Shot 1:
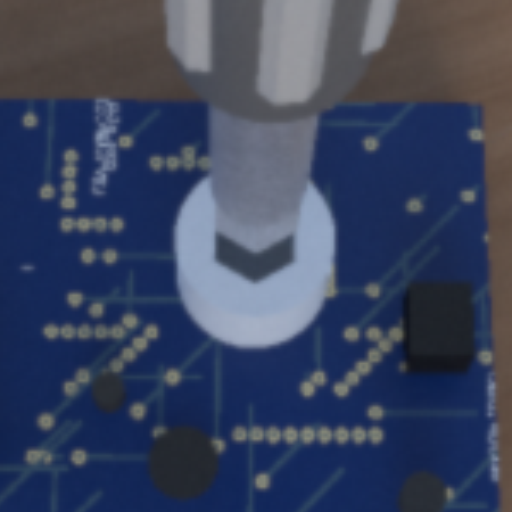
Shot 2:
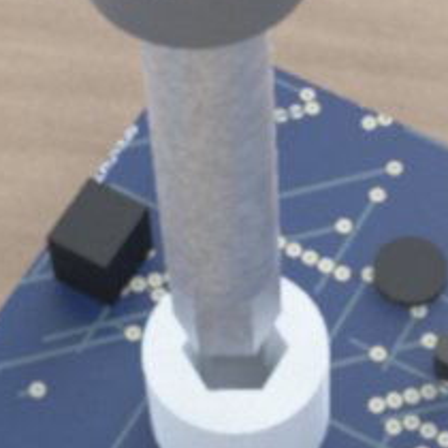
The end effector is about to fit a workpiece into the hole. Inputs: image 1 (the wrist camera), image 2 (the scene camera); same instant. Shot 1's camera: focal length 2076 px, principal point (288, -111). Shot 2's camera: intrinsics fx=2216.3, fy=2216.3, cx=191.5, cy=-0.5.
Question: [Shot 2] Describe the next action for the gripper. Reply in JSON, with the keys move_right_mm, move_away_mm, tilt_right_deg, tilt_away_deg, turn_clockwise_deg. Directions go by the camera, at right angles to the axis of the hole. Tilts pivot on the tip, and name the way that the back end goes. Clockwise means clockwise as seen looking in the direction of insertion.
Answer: {"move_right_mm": 0.4, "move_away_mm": 0.7, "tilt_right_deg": 0, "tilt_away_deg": -1, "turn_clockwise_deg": 0}
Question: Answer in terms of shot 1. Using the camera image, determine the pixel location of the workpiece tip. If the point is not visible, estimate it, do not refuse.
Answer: (256, 209)
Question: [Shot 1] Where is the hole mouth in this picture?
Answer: (255, 238)
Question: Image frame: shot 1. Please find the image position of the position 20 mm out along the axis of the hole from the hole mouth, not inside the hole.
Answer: (258, 176)
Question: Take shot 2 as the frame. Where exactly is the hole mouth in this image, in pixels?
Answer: (235, 347)
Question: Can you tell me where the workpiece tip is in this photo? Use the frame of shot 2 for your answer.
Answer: (227, 315)
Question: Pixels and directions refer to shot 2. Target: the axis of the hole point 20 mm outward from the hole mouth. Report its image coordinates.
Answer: (226, 234)
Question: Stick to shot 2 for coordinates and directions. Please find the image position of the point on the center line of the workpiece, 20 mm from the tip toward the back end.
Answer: (217, 191)
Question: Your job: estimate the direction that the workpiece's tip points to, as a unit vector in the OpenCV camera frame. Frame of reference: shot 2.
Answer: [0.05, 0.61, 0.79]
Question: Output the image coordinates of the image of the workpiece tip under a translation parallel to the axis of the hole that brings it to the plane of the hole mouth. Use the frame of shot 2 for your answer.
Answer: (230, 355)
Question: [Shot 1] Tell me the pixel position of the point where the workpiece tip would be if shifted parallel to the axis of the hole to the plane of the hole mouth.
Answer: (255, 230)
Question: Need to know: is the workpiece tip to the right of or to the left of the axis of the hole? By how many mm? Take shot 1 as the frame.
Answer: 0.1 mm left
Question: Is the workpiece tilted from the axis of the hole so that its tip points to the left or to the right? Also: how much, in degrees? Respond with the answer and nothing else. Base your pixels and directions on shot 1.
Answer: 1 degree left
